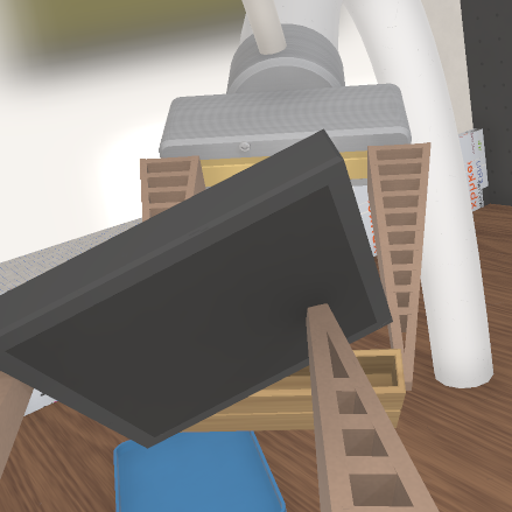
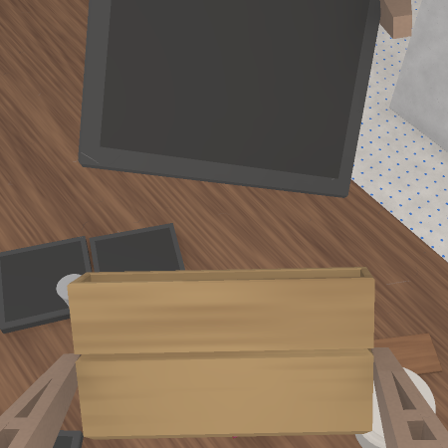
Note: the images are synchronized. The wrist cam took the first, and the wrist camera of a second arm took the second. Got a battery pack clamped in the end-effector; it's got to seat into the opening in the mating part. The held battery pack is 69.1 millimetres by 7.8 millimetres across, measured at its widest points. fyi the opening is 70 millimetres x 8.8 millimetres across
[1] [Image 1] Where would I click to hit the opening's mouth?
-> (274, 373)
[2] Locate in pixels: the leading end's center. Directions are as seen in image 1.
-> (265, 372)
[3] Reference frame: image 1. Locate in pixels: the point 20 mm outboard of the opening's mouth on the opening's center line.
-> (267, 349)
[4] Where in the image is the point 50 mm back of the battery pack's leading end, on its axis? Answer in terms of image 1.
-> (194, 290)
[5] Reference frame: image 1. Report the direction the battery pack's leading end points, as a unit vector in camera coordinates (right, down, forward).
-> [0.27, 0.53, 0.80]
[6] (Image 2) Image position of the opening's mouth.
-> (223, 274)
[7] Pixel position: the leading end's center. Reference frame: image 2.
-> (223, 182)
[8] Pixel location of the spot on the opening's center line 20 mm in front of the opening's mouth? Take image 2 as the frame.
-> (220, 194)
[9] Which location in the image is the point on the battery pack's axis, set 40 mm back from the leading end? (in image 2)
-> (244, 15)
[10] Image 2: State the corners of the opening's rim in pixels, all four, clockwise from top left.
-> (78, 281), (90, 273), (360, 268), (365, 276)
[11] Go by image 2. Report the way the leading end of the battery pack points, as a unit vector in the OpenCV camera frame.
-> [-0.16, 0.96, 0.23]
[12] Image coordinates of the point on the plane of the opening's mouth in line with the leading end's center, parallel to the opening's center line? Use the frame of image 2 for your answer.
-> (226, 268)
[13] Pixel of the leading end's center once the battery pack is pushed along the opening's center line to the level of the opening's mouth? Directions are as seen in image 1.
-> (273, 397)
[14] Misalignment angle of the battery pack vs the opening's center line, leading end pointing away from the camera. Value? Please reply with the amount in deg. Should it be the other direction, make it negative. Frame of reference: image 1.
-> -3
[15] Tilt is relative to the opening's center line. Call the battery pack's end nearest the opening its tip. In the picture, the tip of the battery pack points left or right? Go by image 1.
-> right
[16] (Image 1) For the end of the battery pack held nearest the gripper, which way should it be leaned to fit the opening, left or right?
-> right
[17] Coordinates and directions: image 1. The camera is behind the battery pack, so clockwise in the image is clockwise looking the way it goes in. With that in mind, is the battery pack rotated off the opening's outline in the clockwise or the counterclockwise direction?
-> It's rotated off in the counterclockwise direction.
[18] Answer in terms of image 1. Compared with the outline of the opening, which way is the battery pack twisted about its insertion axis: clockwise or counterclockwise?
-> It's twisted counterclockwise.
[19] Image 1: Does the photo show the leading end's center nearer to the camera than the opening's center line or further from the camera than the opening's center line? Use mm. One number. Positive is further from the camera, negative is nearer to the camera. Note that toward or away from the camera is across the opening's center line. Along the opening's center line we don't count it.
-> -6.6
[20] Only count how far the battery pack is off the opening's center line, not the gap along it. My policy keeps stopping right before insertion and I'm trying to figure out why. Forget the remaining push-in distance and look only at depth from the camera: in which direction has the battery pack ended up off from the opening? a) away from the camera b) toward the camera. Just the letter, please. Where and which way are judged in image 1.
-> b
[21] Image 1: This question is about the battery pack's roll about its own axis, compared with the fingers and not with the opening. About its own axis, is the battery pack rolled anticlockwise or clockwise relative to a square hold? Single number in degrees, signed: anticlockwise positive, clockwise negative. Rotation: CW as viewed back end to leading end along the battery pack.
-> 23
